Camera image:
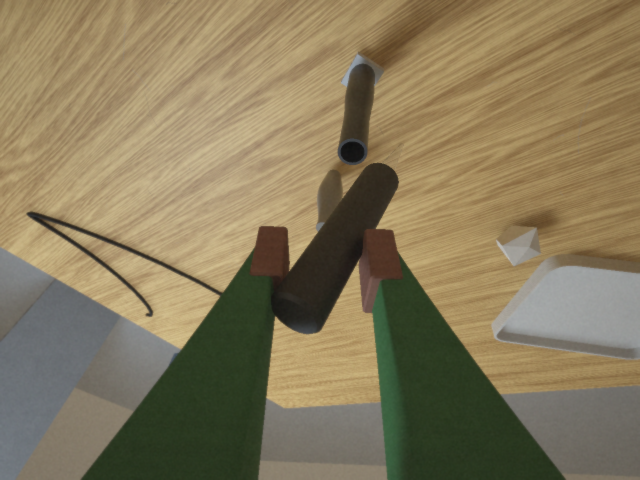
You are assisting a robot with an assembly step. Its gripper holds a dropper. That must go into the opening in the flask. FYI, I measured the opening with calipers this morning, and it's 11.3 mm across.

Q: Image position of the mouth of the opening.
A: (352, 152)

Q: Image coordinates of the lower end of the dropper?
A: (402, 144)

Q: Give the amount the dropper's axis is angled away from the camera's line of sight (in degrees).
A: 28 degrees

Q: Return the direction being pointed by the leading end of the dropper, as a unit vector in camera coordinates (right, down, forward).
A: [0.44, -0.60, 0.67]

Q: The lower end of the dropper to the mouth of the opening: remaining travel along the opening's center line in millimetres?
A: 5.8 mm

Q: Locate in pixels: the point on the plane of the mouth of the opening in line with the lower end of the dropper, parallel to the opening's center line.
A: (401, 138)

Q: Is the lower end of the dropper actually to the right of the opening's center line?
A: yes

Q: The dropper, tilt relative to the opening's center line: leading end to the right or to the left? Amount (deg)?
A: right, 17 degrees

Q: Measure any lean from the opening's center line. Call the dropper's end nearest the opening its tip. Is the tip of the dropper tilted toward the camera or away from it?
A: away

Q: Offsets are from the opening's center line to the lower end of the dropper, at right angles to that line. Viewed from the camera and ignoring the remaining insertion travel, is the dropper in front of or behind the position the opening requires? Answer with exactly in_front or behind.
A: in_front

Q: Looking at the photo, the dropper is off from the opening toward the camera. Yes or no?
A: Yes

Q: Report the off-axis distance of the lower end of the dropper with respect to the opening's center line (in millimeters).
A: 22.8 mm
